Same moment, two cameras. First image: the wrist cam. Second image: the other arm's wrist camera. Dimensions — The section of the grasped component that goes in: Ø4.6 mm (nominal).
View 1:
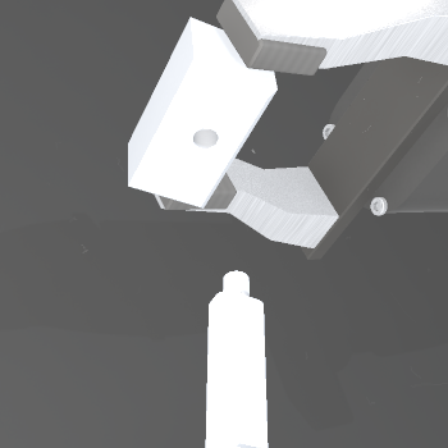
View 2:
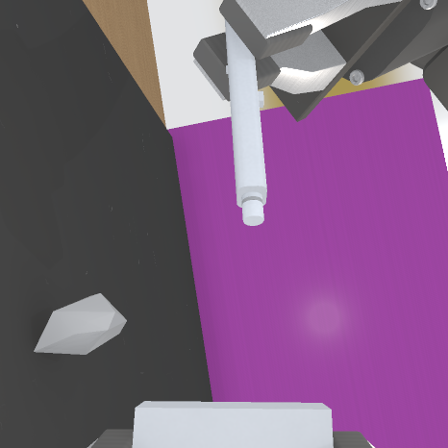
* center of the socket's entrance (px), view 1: (205, 139)
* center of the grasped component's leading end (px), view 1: (236, 278)
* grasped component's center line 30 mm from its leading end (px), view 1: (236, 430)
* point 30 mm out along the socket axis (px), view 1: (216, 243)
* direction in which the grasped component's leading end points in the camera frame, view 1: [0.00, -0.79, 0.62]
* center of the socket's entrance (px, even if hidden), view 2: (242, 408)
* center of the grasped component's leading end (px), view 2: (253, 220)
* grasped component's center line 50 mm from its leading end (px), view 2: (240, 50)
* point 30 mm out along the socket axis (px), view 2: (243, 266)
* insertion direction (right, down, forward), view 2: [-0.01, 0.92, -0.39]
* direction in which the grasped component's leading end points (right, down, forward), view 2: [0.06, 0.89, -0.44]
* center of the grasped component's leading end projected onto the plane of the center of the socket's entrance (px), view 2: (254, 406)
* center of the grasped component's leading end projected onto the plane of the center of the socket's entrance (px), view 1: (219, 134)

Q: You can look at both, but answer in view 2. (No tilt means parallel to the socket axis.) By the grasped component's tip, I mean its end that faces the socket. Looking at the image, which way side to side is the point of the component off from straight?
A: Right

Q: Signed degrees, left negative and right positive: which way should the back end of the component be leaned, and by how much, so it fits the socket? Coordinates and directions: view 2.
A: +3.8°

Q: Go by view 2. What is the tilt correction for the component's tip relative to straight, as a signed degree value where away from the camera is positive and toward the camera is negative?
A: +3.5°

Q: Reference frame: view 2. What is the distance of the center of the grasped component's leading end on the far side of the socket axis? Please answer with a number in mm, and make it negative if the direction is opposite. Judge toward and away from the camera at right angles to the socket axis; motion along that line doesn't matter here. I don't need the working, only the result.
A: -2.0

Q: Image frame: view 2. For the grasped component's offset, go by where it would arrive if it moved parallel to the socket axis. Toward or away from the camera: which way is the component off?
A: Toward the camera
